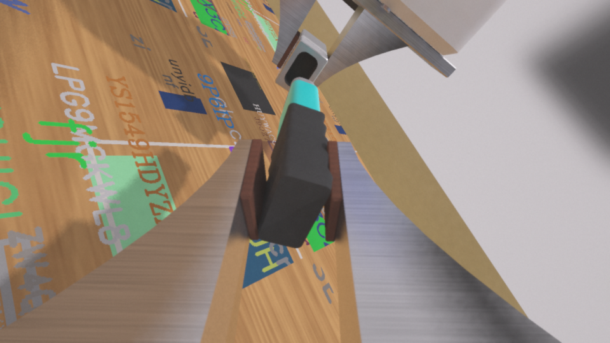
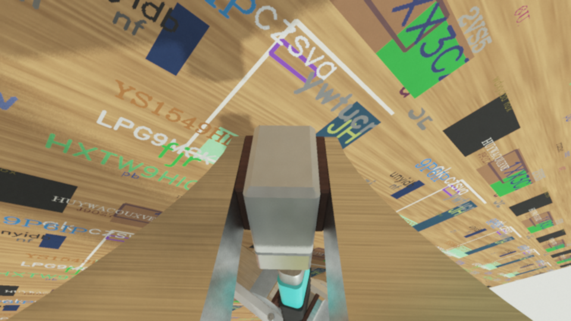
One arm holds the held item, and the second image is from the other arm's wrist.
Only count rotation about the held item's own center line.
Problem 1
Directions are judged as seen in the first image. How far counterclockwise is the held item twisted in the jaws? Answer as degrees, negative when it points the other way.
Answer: -19

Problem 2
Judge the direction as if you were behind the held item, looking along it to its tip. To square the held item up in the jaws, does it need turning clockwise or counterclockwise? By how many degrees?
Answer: 19° counterclockwise

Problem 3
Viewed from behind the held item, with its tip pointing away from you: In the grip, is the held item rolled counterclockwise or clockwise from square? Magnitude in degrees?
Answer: 19° clockwise

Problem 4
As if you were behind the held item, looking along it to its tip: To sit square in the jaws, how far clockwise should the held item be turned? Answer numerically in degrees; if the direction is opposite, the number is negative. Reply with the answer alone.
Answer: -19
